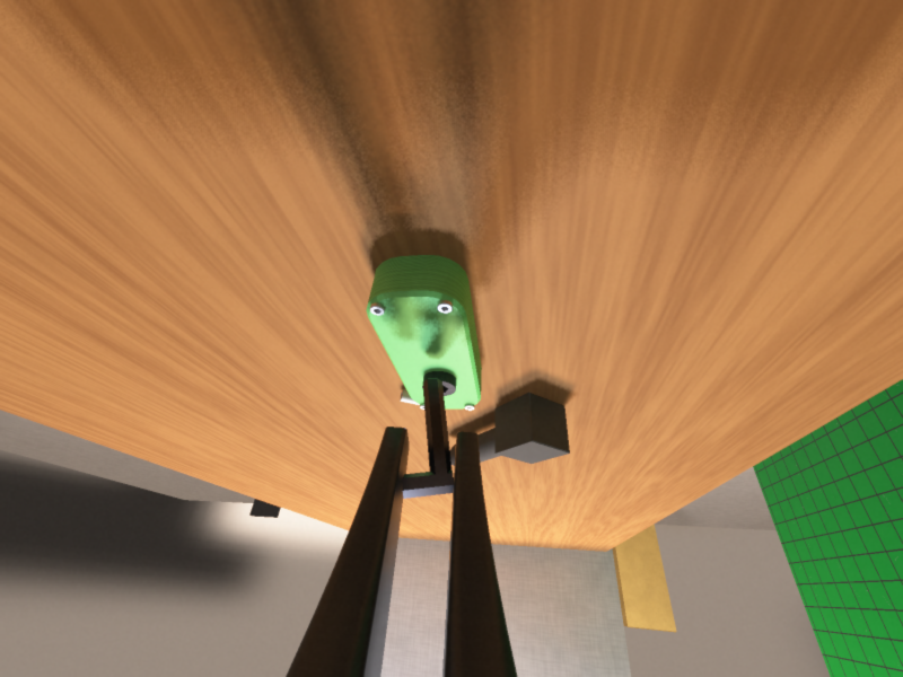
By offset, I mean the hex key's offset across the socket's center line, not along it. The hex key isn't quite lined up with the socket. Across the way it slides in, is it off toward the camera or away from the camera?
toward
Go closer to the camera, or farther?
Farther.
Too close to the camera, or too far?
Too close.
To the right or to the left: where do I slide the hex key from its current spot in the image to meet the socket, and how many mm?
To the right, 2.8 mm
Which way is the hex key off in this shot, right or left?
It's off to the left.
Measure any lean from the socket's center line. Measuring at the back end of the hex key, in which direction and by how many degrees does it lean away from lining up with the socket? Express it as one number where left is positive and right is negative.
-10.6°
